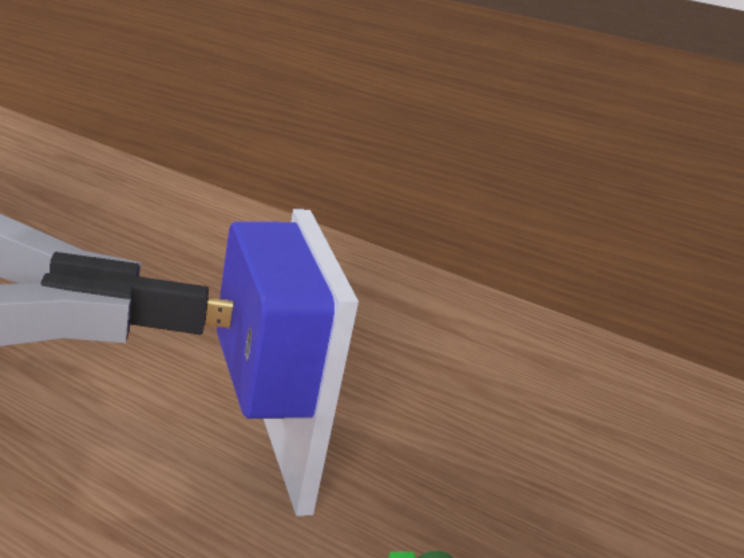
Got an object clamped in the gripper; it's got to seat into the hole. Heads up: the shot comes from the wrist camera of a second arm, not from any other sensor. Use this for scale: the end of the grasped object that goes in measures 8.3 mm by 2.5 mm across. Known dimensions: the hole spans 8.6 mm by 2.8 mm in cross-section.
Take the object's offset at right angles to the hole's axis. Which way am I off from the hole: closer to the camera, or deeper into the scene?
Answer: Deeper into the scene.
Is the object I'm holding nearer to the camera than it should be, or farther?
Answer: It's farther than it should be.
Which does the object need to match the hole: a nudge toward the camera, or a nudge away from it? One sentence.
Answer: It needs a nudge toward the camera.
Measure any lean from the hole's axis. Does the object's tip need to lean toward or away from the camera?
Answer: It needs to lean away from the camera.
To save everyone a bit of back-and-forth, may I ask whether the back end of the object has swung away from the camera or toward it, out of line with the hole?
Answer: Away
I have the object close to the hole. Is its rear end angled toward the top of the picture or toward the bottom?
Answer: Top
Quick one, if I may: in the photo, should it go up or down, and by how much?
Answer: Down, 7.7 mm
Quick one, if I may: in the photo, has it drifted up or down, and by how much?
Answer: Up, 7.7 mm
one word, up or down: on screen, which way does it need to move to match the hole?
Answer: down
